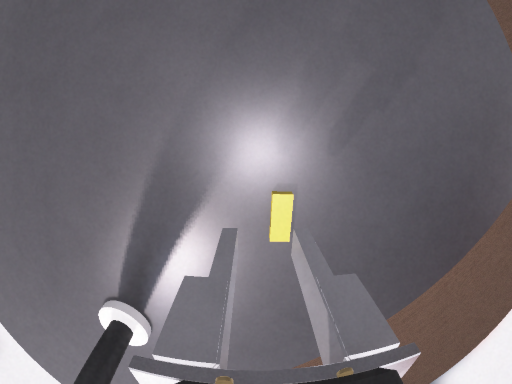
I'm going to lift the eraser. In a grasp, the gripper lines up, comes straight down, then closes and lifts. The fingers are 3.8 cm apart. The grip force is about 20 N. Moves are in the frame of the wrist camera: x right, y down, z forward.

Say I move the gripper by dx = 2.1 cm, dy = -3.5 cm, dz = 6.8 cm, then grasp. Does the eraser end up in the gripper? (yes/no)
yes
